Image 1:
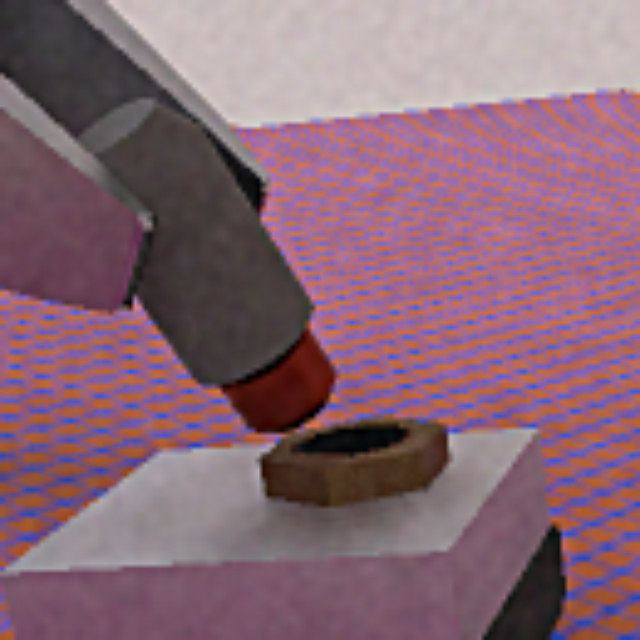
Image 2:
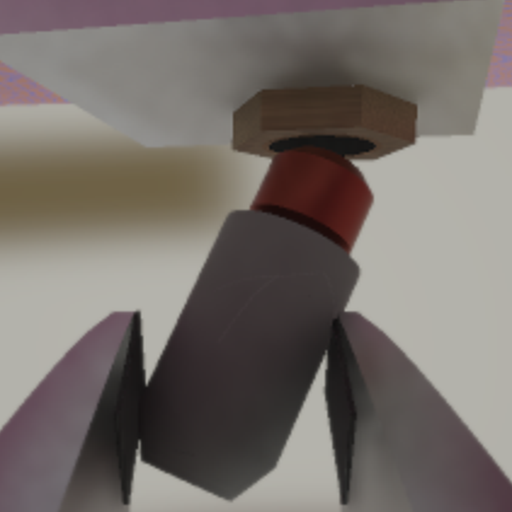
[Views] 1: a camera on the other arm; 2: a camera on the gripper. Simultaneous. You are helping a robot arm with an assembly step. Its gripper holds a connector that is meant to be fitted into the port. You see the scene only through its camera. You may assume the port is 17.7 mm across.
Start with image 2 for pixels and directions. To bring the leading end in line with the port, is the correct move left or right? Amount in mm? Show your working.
Leading end at [328, 167], port at [321, 147]
Gap along the axis ≈ 5.1 mm
Pushed straight in, it lands at [329, 134]
Its miss has a component of 7.5 px right
Scale that way ≈ 6.3 px/mm
Offset = 7.5 / 6.3 = 1.2 mm
=> 1.2 mm left
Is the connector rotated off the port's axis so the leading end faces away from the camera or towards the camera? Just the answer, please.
away
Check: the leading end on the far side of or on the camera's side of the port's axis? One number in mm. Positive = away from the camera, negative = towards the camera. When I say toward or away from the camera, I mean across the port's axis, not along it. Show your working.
Image 2: leading end at [328, 167], port at [321, 147]
Image 1: leading end at [298, 409], port at [353, 440]
Let g be the gap along the axis, d the offset away from image 2's camera, and s the offset to the right in image 2
s ≈ 1.2 mm
In image 2 it looks 3.1 mm out along the axis: 0.98 g + 0.2 d = 3.1
In image 1 it looks -7.8 mm across the axis (right is positive): 0.9 d + 0.44 s = -7.8
Solving: g = 5.1 mm, d = -9.3 mm
=> -9.3
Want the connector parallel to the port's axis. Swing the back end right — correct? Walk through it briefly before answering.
Leading end at [328, 167]
50 mm back along its center line: [193, 465]
If it were straight, that would be at [323, 487]
The difference has a component of 124.7 px left
At about 6.63 px/mm, that's 124.7 / 6.63 = 18.8 mm
Its back end leans asin(18.8 / 50) = 22° that way, so its leading end points right
=> yes
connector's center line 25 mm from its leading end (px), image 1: [214, 282]
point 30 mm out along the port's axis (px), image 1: [324, 249]
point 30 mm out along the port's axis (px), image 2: [318, 327]
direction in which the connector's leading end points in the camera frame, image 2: [0.41, -0.90, 0.16]
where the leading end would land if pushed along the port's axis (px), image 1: [303, 440]
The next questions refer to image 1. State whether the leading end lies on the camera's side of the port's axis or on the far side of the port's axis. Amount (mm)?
5.2 mm to the far side
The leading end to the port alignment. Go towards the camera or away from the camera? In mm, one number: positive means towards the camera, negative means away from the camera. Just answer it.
5.2
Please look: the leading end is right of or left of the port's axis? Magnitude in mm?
7.7 mm left
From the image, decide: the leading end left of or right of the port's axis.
left
